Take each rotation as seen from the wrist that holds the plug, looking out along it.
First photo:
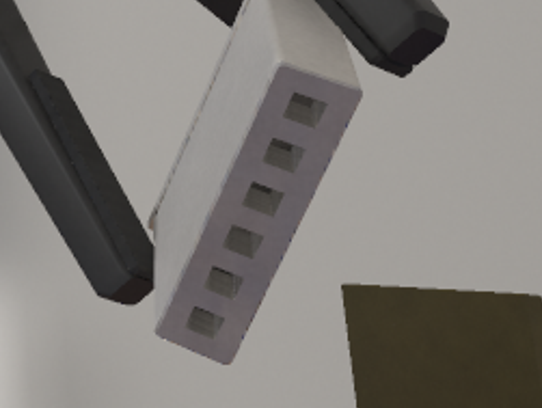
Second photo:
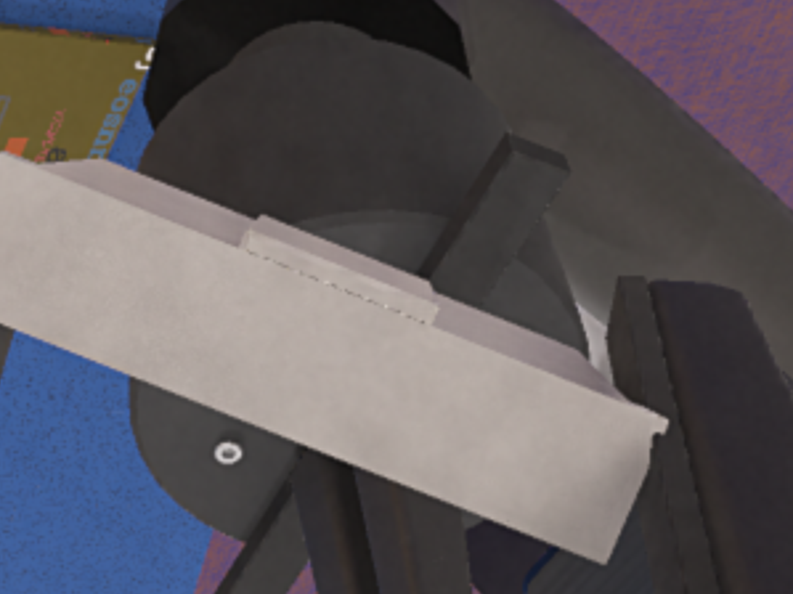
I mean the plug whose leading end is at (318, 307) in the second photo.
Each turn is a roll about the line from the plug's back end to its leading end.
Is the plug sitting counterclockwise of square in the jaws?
no
